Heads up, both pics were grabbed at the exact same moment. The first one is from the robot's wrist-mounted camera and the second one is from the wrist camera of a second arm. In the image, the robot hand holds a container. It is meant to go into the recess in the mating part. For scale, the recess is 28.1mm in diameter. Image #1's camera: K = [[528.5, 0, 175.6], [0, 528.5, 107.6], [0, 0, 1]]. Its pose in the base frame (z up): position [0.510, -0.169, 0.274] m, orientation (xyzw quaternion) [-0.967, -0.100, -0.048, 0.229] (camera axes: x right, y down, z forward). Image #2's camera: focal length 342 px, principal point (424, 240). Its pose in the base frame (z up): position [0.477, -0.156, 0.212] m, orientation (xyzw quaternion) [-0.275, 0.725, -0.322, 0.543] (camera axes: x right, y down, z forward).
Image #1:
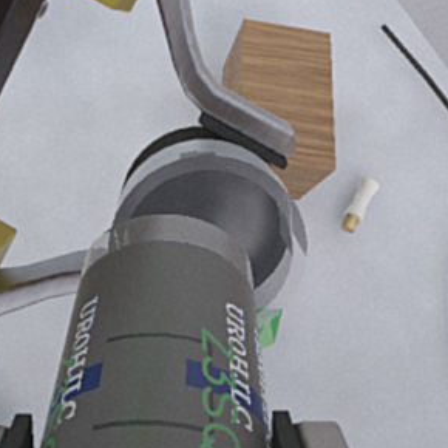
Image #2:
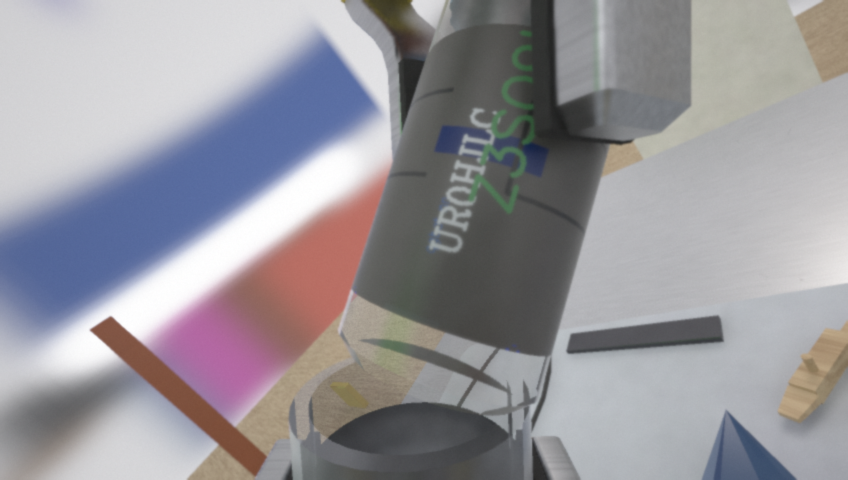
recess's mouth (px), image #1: (207, 252)
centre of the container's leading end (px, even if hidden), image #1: (167, 267)
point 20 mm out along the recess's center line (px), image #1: (218, 320)
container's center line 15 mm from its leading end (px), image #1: (162, 355)
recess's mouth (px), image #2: (410, 387)
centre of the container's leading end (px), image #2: (432, 370)
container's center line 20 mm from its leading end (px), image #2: (477, 220)
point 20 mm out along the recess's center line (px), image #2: (403, 249)
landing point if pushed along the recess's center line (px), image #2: (433, 408)
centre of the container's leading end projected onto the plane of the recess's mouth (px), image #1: (168, 252)
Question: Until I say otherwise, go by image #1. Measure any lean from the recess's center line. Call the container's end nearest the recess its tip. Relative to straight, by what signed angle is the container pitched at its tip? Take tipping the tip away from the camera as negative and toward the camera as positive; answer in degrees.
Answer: +21.3°
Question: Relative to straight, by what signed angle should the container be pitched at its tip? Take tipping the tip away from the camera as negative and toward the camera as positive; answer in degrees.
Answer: -21.3°
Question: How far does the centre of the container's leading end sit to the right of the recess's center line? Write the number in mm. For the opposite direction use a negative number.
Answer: -6.5
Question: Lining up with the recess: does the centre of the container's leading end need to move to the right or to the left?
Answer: right
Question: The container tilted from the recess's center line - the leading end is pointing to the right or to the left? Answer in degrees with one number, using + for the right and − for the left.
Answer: 4.0
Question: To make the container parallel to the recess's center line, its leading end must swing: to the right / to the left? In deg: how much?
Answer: 4.0 degrees left
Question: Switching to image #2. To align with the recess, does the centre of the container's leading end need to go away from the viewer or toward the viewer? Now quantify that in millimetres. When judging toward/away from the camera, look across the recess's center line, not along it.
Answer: 5.8 mm away
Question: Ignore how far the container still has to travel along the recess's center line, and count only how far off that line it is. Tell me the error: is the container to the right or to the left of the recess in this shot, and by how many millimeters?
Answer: To the right, 3.0 millimeters
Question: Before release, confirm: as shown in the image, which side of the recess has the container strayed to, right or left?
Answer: Right
